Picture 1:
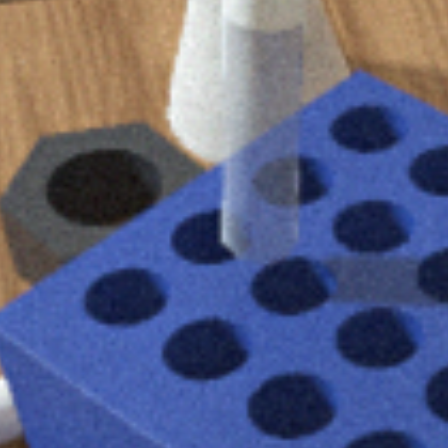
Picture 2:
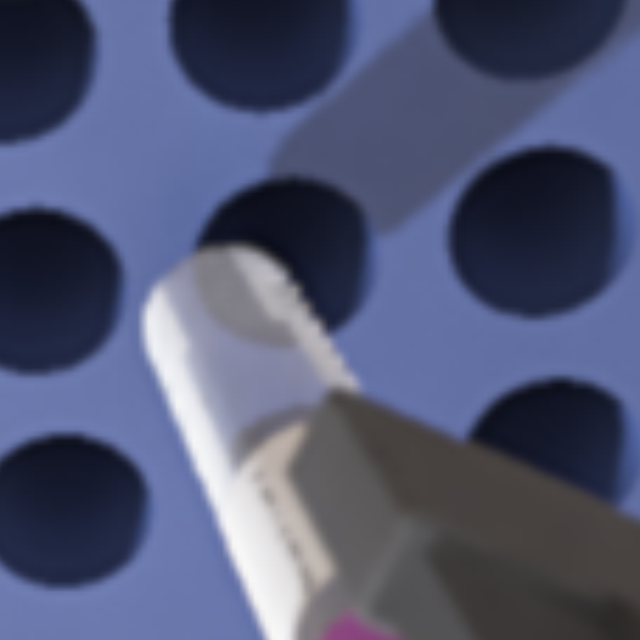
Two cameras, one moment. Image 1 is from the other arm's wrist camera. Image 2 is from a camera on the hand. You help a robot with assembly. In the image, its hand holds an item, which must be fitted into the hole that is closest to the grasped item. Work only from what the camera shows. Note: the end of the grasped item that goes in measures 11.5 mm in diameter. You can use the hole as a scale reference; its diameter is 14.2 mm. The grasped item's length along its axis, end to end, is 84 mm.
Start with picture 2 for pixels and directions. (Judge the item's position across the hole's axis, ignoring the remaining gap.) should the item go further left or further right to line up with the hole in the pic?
further right

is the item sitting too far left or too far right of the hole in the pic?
too far left

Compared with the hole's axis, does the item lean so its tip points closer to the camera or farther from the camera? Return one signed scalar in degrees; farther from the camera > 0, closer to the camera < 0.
7

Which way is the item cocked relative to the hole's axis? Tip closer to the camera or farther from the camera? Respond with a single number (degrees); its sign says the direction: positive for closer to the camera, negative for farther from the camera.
-7

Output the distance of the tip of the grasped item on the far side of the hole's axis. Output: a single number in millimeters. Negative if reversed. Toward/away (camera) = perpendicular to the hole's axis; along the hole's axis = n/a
0.5

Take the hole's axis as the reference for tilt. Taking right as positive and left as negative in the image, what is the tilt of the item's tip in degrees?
-6°

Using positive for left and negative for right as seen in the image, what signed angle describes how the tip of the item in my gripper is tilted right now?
6°
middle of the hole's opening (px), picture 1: [293, 285]
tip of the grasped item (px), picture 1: [259, 242]
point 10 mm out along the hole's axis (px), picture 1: [285, 237]
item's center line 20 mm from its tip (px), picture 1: [261, 137]
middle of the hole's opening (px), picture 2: [286, 262]
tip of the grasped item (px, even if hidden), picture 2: [221, 320]
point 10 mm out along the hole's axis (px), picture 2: [299, 315]
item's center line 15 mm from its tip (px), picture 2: [253, 380]
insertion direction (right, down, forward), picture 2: [0.04, -0.42, 0.91]
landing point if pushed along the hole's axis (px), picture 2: [215, 284]
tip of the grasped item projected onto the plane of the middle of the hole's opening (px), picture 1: [265, 274]

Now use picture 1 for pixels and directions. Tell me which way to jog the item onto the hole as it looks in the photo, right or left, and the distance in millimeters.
Right, 4.2 millimeters
